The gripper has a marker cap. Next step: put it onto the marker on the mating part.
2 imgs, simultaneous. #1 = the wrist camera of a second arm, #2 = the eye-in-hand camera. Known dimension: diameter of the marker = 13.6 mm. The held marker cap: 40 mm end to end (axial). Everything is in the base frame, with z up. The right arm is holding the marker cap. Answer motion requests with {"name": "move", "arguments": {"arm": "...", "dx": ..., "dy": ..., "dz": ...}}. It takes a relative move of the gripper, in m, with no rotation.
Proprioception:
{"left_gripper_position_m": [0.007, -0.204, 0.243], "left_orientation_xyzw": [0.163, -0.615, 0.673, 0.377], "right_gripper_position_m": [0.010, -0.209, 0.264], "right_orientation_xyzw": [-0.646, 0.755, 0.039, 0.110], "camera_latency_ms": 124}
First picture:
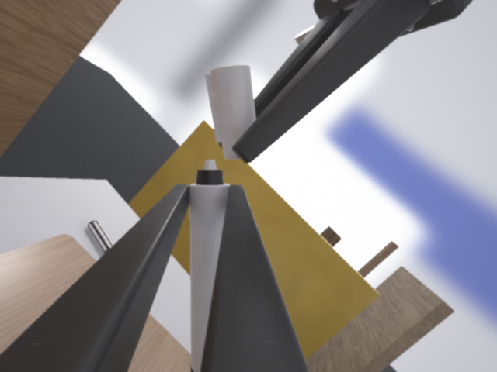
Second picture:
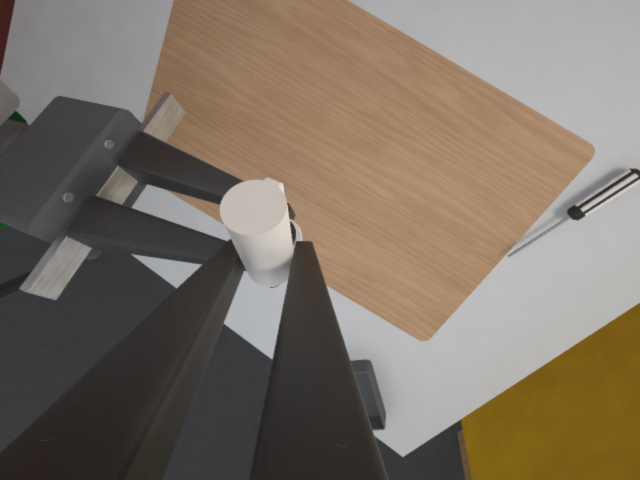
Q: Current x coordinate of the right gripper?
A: 0.010 m
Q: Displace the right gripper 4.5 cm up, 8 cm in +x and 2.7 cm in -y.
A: {"name": "move", "arguments": {"arm": "right", "dx": 0.080, "dy": -0.027, "dz": 0.045}}
